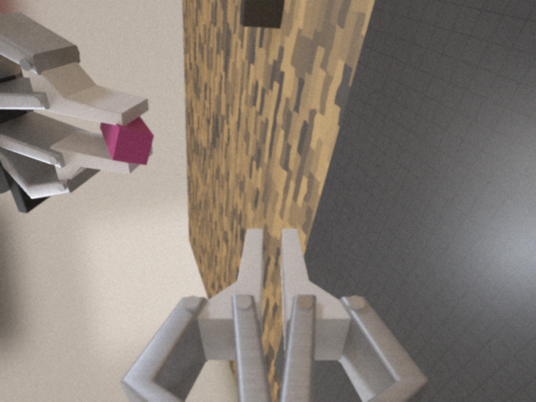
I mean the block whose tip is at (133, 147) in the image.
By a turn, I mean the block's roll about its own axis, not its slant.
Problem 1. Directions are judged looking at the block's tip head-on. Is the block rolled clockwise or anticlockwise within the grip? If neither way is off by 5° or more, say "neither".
clockwise

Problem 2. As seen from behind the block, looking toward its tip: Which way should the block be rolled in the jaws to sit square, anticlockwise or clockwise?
clockwise

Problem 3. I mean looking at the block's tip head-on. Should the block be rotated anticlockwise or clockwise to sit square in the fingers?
anticlockwise

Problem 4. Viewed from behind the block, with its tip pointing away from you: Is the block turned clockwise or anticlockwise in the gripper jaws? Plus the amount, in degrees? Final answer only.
19° anticlockwise
